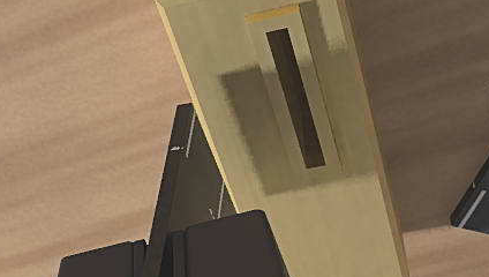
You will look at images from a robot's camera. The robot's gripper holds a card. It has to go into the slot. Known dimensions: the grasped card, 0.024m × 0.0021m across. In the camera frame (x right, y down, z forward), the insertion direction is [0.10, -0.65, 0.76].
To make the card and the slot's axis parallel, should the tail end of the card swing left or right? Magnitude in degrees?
Right, 5.0°
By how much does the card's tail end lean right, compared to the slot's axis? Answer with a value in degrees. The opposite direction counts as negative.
-5.0
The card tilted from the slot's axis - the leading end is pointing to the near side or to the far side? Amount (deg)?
Near side, 1.1°
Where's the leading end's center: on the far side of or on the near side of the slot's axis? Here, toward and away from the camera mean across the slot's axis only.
Far side
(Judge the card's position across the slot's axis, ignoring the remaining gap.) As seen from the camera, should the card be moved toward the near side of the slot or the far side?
near
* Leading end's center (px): [210, 166]
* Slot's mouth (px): [297, 102]
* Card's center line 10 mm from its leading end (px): [202, 217]
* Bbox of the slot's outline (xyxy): [265, 27, 326, 169]
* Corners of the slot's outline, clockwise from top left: [265, 32], [287, 27], [326, 165], [306, 169]
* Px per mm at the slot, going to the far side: 5.7
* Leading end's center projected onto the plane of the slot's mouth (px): [211, 153]
